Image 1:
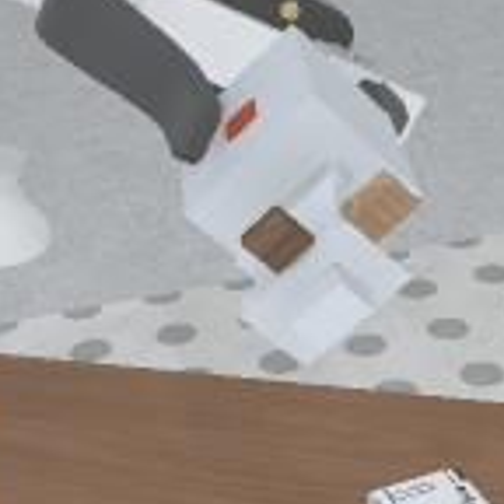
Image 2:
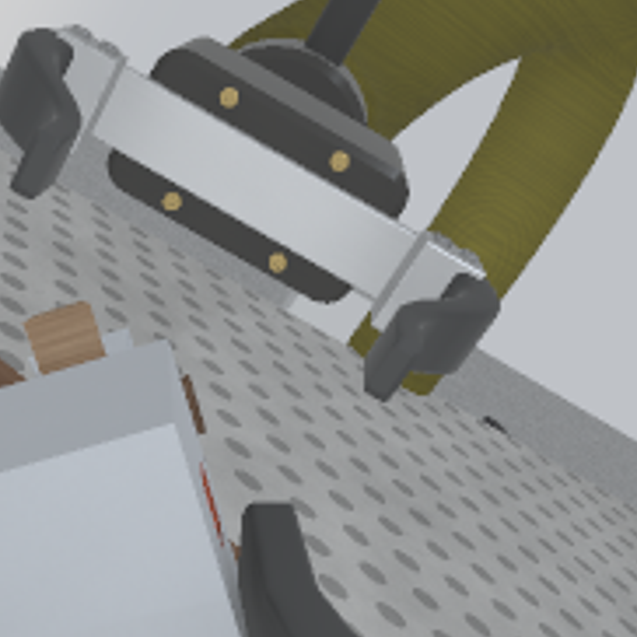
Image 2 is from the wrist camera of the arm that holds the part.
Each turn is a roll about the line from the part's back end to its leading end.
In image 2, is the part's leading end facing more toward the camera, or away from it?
away

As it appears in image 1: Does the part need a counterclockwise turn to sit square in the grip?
yes
